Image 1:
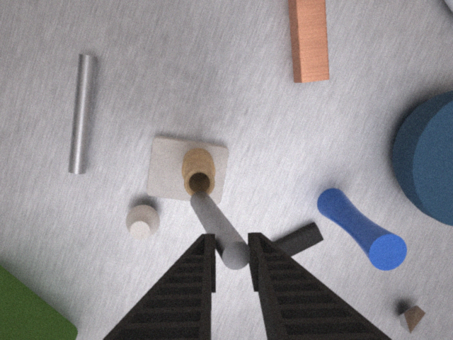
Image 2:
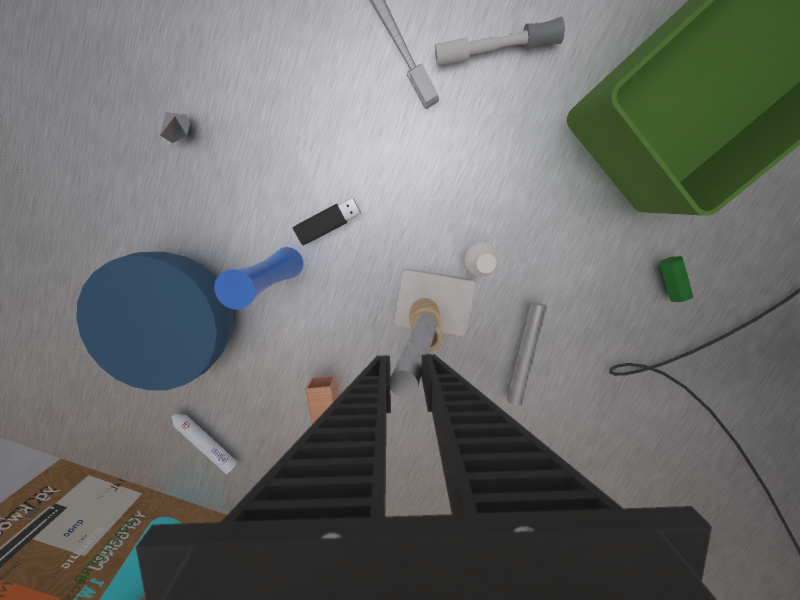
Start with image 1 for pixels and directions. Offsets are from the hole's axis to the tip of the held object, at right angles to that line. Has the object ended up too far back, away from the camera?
Yes

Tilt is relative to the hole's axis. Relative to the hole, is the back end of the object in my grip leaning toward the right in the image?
Yes
